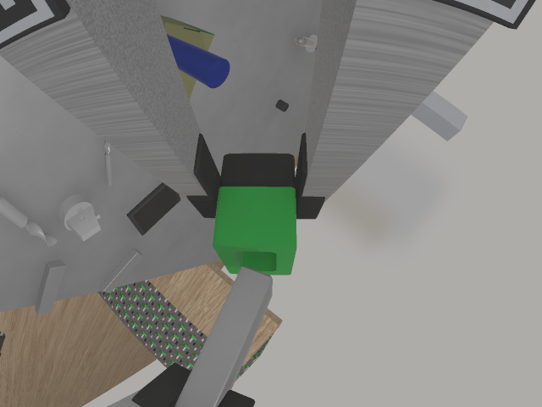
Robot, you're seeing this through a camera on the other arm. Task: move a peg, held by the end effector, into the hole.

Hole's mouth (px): (257, 262)
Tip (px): (258, 281)
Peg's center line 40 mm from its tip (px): (208, 390)
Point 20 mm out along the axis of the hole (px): (255, 319)
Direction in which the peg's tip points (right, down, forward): [0.37, -0.77, 0.53]
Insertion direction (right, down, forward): [0.02, -0.88, 0.47]
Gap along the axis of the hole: 7.2 mm
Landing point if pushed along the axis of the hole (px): (259, 260)
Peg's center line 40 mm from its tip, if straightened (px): (255, 399)
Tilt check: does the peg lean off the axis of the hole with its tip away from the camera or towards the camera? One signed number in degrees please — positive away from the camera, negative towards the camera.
5.1
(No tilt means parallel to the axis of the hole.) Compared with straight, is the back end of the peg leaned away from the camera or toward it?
Toward the camera
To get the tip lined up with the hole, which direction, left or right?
Left
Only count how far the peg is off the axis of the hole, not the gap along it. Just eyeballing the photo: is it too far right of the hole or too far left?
It's too far right.
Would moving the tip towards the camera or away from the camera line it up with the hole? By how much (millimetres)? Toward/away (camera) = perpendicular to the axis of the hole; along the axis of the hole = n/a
Away, 2.4 mm
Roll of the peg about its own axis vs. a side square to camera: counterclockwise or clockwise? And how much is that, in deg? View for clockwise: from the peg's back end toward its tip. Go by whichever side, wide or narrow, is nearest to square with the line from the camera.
Counterclockwise, 9.0°
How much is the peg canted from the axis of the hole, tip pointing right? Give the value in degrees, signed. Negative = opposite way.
20.8
